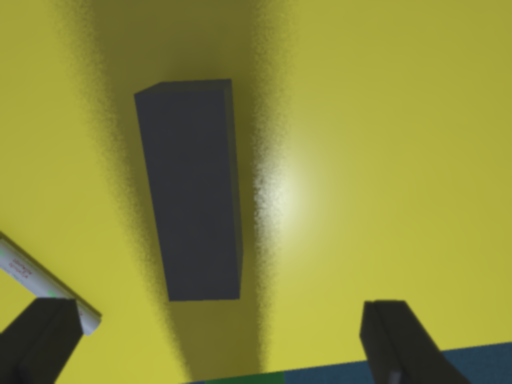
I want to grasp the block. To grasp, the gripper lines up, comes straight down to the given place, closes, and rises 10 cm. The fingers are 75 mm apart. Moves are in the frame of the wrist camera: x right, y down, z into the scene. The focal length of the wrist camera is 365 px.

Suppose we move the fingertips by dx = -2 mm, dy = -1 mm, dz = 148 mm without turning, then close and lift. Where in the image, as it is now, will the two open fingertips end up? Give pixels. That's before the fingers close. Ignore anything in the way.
[183, 240] and [294, 241]

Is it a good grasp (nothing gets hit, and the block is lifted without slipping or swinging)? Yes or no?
No
